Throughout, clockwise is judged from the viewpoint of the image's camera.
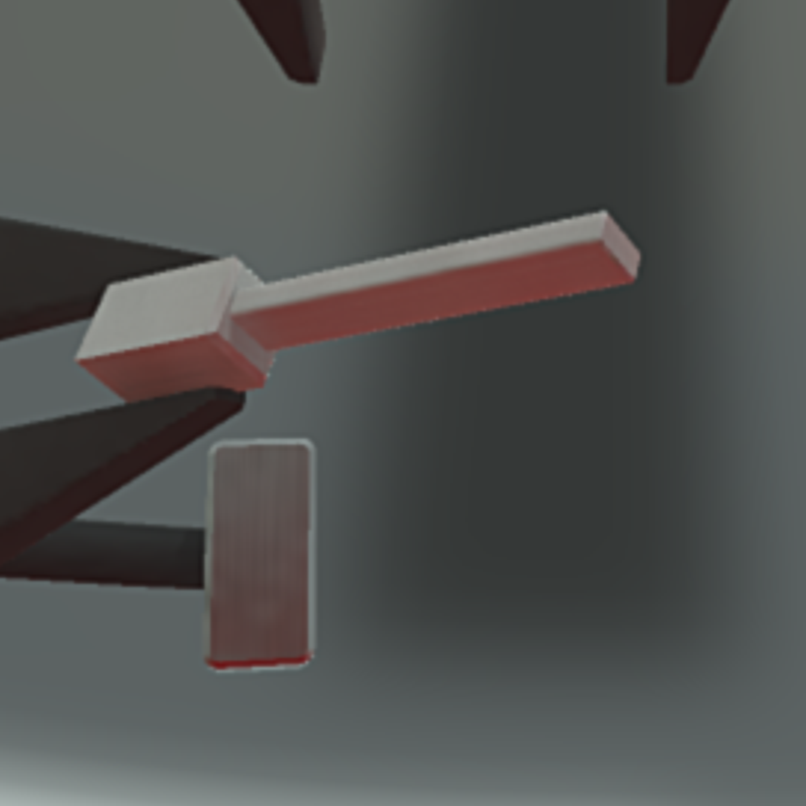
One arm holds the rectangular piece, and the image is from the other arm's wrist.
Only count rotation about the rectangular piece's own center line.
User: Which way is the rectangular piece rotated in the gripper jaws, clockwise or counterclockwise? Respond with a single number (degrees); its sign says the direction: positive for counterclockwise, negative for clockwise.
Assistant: -25
